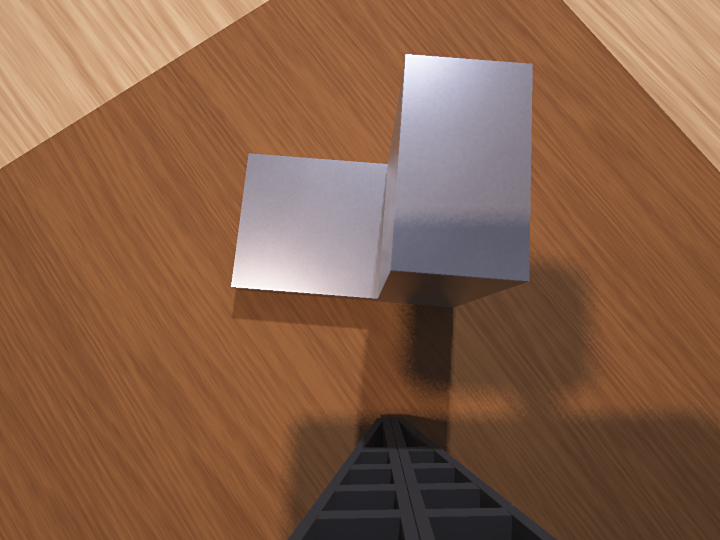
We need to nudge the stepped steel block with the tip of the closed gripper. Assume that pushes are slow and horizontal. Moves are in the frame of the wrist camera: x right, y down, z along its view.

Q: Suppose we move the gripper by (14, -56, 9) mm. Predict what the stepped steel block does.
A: It slides, and turns counterclockwise by about 15° (seen from above).
